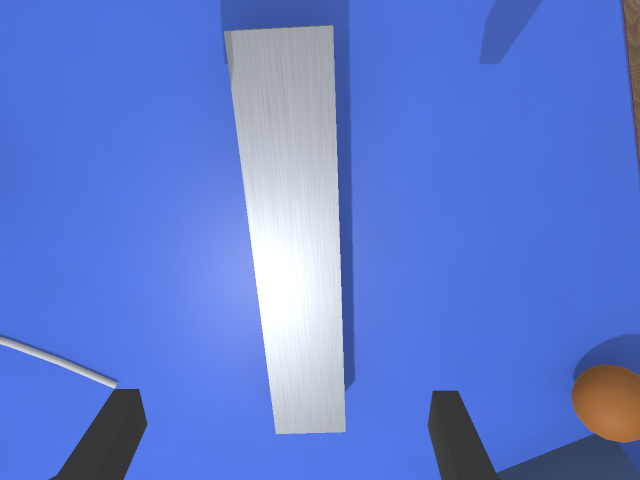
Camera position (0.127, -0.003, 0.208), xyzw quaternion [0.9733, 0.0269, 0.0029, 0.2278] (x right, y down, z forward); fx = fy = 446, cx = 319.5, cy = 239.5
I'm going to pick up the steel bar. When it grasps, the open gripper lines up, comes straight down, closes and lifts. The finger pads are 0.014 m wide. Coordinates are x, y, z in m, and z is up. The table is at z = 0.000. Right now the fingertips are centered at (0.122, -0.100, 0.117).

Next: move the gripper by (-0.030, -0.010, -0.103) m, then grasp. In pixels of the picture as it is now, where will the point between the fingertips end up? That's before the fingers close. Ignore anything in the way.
(240, 257)

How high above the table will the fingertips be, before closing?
0.014 m

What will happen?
A finger hits the steel bar on the way in.

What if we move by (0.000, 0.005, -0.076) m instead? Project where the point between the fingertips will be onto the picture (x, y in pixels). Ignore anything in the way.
(299, 260)

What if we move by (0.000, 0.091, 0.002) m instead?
(295, 58)

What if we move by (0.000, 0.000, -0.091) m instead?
(301, 254)

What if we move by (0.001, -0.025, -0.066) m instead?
(298, 331)

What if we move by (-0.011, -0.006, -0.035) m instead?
(262, 341)

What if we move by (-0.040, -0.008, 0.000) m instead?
(146, 421)
